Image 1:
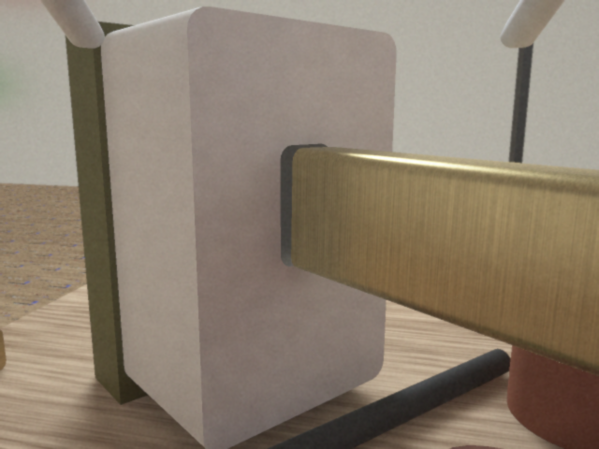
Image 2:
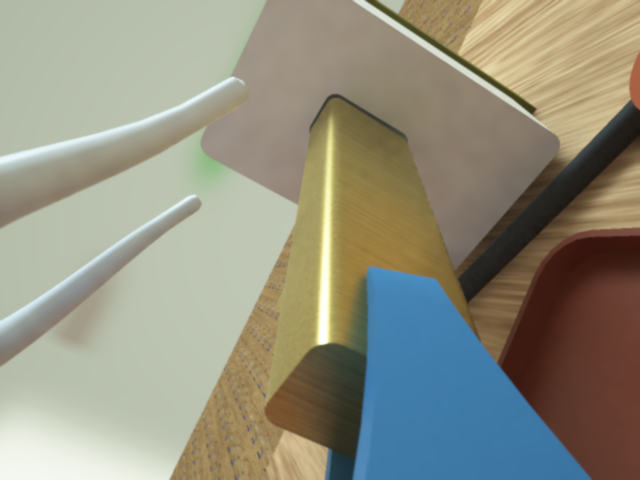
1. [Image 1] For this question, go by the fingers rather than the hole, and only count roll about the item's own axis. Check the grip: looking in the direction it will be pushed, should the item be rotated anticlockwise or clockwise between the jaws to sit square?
It should be rotated anticlockwise between the jaws.
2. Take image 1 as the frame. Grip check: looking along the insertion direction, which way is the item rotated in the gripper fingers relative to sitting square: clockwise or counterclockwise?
Clockwise
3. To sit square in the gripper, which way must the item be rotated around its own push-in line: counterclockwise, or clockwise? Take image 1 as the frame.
It must be rotated counterclockwise, by 19.4 degrees.
